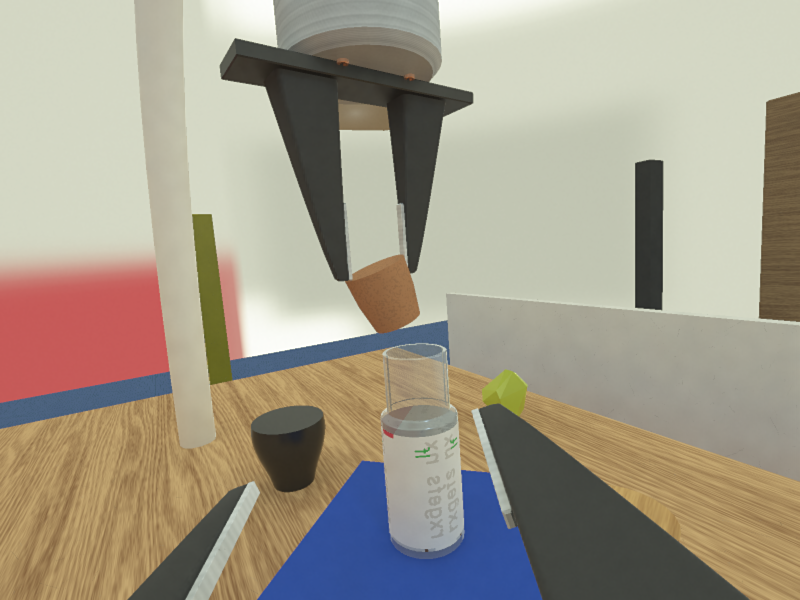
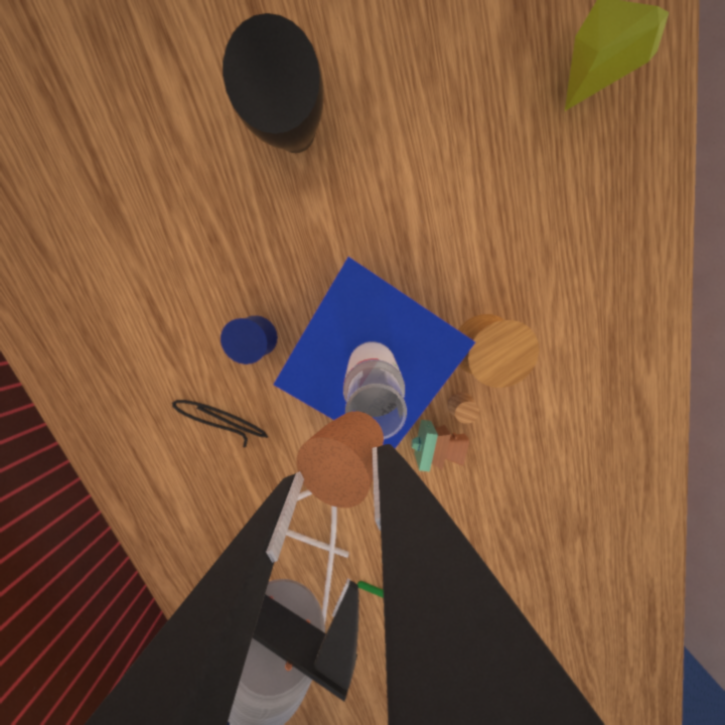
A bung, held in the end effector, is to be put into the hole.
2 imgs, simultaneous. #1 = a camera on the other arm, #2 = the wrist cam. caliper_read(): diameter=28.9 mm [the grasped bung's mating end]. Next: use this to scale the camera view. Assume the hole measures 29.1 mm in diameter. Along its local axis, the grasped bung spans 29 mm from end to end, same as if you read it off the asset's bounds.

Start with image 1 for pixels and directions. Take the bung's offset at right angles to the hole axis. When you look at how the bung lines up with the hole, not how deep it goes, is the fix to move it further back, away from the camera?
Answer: Yes
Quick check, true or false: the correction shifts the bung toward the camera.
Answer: False
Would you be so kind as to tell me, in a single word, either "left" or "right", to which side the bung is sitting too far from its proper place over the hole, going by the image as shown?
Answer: left
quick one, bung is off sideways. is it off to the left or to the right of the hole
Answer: to the left
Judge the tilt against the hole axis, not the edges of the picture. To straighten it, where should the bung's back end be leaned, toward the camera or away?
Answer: It should be leaned away from the camera.
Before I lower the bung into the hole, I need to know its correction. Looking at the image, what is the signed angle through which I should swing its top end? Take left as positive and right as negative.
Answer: -18.8°
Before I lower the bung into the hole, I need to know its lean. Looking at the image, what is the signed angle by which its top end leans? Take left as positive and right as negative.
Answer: 18.8°
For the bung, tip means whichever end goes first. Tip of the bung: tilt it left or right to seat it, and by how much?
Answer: Left by 18.8°
